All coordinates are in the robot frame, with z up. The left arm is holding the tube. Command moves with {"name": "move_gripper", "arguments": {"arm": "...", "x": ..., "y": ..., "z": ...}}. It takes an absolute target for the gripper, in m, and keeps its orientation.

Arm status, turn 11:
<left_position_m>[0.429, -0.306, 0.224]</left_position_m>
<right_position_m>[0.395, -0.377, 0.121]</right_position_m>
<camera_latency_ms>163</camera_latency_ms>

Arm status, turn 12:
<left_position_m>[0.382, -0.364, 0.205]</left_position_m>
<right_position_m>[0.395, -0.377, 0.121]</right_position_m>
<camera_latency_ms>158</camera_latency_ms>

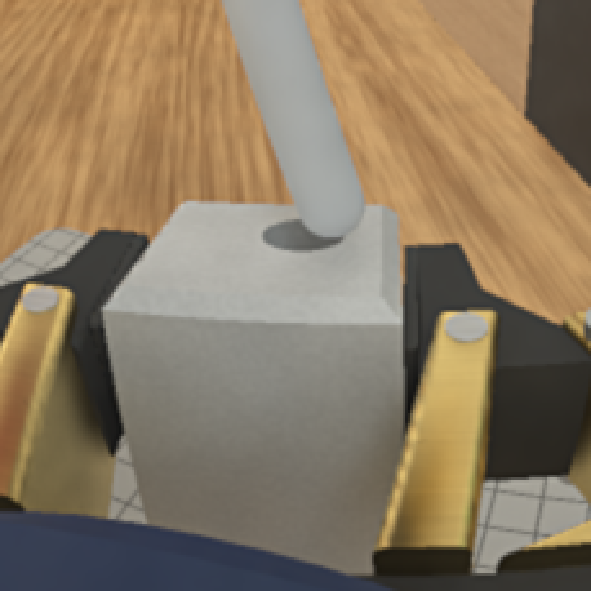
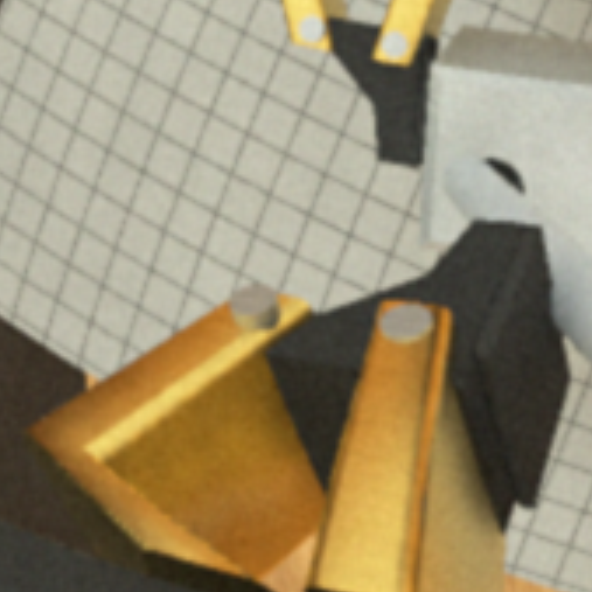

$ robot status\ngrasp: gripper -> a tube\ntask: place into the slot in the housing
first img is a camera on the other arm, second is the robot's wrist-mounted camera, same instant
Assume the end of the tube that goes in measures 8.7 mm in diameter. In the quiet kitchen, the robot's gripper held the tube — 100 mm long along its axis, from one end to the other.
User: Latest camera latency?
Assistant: 158 ms
